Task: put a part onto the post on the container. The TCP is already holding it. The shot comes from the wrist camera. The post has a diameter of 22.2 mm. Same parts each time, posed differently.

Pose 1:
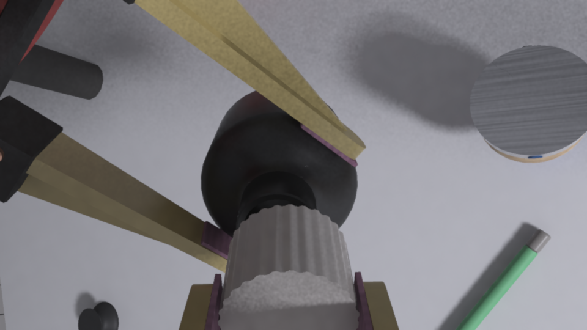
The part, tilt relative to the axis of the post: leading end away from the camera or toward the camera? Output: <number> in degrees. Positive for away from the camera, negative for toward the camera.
-6
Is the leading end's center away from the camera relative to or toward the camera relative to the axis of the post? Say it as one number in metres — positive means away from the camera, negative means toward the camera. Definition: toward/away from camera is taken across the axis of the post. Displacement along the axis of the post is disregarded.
0.000
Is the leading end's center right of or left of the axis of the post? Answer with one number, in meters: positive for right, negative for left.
0.003
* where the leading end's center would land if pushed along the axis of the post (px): [288, 229]
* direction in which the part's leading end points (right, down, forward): [-0.02, -0.49, 0.87]

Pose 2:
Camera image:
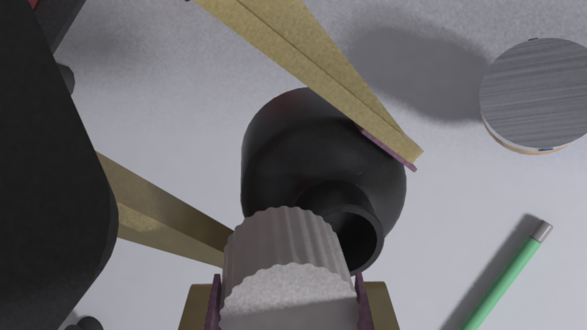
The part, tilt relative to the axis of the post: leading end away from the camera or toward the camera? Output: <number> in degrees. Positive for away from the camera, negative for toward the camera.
0
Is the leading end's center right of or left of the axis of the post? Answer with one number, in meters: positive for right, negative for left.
-0.015
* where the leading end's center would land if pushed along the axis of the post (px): [282, 256]
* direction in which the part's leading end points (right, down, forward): [-0.10, -0.41, 0.91]

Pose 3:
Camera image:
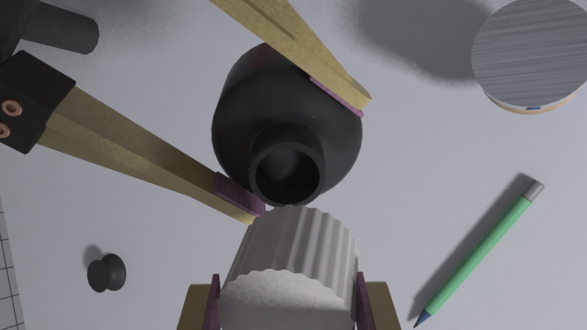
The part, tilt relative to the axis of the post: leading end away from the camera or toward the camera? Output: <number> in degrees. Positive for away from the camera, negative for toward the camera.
0
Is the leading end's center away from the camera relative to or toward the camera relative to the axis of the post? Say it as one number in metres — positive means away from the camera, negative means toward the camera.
0.008
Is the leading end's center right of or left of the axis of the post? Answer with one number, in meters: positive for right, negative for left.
0.003
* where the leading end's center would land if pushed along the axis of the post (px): [297, 200]
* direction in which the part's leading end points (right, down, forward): [0.17, -0.48, 0.86]
